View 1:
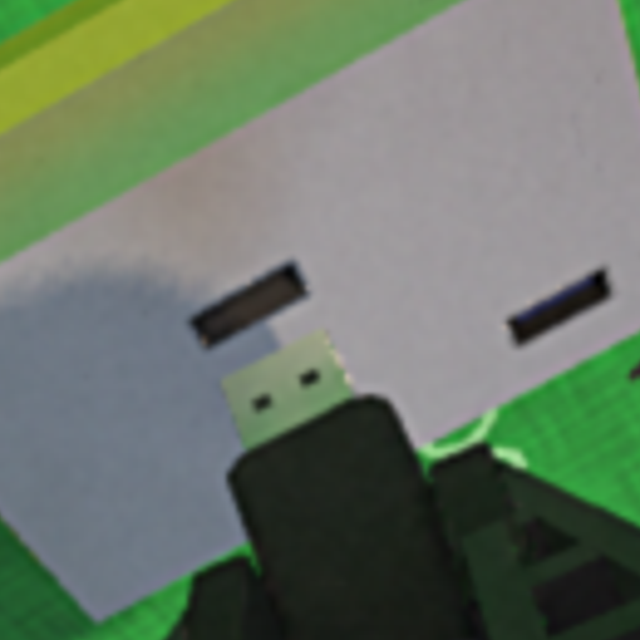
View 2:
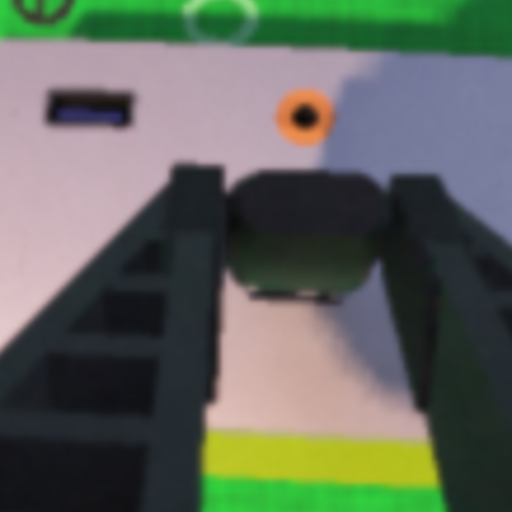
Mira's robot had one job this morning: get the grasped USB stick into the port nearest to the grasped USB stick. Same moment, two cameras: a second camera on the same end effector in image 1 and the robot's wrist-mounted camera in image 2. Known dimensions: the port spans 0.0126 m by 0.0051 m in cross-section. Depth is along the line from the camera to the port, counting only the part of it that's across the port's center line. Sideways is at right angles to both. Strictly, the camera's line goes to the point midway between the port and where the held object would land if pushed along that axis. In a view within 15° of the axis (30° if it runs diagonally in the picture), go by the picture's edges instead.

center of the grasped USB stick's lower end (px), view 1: (278, 365)
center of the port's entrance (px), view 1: (248, 306)
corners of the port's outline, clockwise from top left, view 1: (187, 319), (292, 261), (308, 293), (206, 350)
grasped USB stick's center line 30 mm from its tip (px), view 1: (369, 586)
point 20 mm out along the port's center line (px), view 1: (310, 428)
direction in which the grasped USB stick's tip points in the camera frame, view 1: [-0.26, -0.73, 0.63]
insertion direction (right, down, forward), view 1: [-0.31, -0.70, 0.65]
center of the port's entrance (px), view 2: (296, 280)
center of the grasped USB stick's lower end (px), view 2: (294, 275)
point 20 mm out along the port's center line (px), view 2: (294, 254)
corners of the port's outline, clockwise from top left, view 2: (252, 260), (343, 265), (341, 301), (250, 296)
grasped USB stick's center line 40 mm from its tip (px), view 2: (310, 204)
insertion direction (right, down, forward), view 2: [0.08, 0.22, 0.97]
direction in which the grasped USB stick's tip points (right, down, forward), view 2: [0.02, 0.23, 0.97]
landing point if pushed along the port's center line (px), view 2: (296, 289)
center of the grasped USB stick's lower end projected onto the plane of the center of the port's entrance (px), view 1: (244, 299)
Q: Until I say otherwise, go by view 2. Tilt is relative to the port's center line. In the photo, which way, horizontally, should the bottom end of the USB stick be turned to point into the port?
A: Right
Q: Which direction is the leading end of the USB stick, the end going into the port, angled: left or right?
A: left
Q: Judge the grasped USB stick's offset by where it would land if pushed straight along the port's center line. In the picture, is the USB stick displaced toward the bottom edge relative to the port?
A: Yes
